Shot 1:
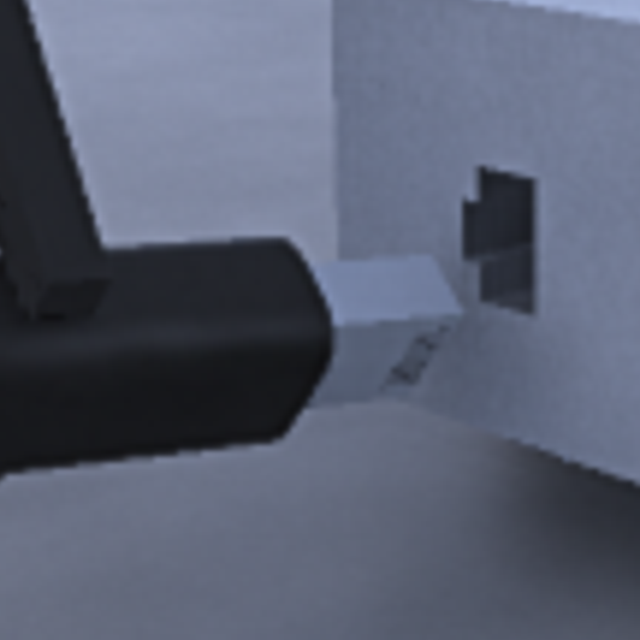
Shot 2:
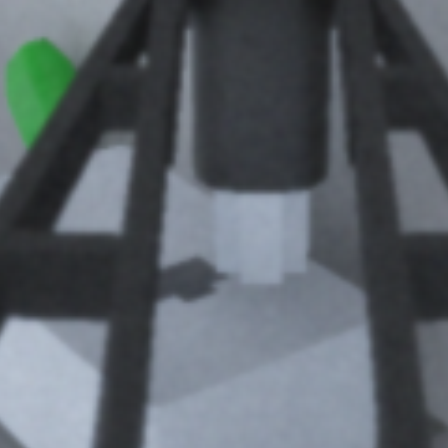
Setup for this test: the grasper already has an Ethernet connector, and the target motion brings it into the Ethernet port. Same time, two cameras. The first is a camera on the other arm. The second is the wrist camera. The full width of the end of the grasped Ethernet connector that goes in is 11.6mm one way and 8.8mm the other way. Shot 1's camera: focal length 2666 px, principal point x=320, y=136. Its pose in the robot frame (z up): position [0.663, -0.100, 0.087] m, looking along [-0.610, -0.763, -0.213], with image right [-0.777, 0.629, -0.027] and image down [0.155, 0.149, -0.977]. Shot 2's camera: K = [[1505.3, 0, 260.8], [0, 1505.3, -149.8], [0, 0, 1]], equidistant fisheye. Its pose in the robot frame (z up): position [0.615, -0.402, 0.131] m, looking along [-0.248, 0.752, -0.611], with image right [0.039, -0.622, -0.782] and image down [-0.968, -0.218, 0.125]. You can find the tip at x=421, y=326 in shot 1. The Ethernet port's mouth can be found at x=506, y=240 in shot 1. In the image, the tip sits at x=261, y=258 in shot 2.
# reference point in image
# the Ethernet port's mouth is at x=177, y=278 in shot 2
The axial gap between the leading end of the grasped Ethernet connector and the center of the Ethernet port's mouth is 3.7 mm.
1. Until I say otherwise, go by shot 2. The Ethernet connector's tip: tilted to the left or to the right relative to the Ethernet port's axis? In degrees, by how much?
Right, 2 deg
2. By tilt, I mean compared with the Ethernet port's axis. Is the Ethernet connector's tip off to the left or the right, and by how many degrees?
The right, 2°
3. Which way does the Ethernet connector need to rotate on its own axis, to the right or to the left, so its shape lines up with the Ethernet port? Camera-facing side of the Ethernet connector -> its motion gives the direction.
Right
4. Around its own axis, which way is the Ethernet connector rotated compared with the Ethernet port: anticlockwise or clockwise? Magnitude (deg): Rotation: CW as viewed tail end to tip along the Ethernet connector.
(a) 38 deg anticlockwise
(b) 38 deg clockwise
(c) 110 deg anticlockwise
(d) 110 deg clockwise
b
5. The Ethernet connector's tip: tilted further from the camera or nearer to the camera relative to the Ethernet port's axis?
Further
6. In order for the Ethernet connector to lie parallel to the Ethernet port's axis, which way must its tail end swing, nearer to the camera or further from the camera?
Further
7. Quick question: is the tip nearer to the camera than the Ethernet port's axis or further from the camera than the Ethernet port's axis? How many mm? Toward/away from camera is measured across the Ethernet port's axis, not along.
Nearer, 0.5 mm
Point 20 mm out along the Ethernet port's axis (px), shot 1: x=326, y=285
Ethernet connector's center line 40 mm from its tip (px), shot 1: x=15, y=363
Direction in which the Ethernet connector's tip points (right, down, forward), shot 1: [0.82, -0.03, 0.57]
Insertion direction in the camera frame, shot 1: [0.77, -0.16, 0.62]
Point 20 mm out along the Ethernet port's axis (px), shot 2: x=179, y=142
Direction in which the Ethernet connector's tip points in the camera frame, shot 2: [0.00, 0.93, 0.37]
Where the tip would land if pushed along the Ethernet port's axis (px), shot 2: x=260, y=283
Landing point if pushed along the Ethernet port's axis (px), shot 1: x=452, y=318
